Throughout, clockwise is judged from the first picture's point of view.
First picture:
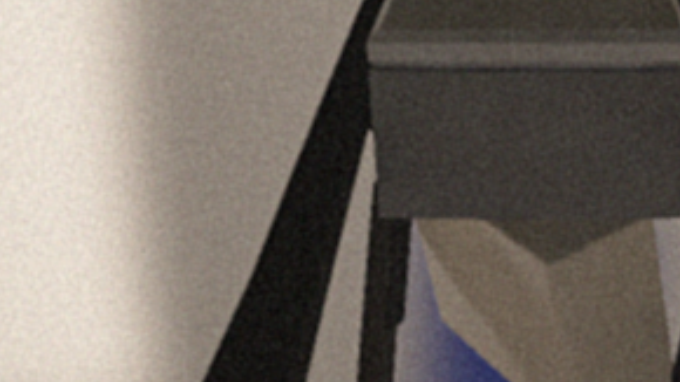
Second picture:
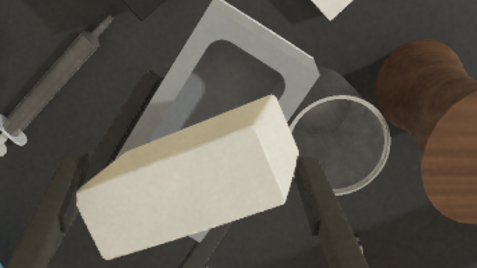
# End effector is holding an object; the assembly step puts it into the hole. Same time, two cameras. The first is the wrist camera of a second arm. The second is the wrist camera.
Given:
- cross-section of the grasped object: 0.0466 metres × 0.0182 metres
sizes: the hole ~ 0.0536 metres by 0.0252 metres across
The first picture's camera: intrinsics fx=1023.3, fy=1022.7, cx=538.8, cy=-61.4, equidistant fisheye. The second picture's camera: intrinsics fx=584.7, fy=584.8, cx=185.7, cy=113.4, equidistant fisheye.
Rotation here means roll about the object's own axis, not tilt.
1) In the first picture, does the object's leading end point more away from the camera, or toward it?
toward

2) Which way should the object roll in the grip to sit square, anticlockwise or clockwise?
anticlockwise

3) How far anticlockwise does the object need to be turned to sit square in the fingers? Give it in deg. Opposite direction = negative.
+25
